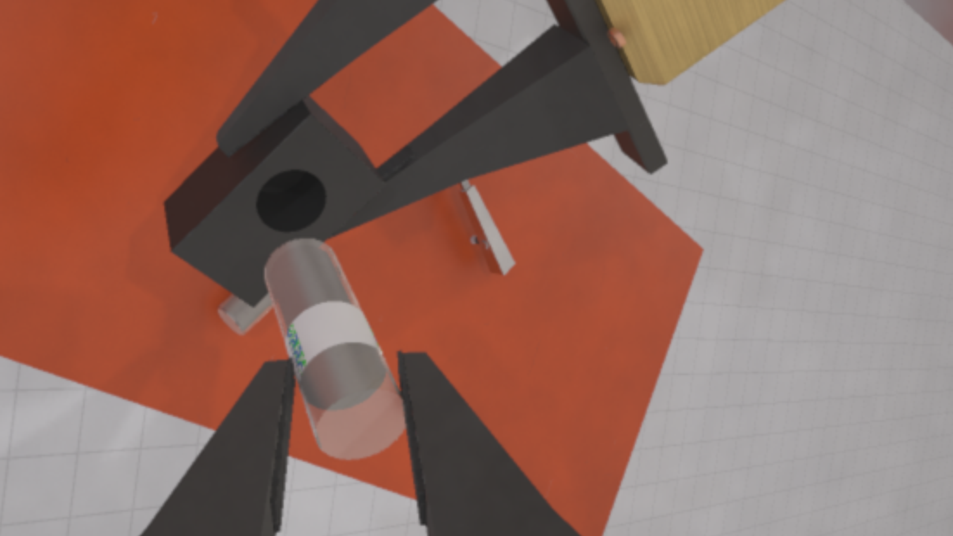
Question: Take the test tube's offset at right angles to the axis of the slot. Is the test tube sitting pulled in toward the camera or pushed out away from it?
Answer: Pulled in toward the camera, 2 mm.
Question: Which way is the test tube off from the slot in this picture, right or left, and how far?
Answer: Left, 4 mm
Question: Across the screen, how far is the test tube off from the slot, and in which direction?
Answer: 4 mm to the left
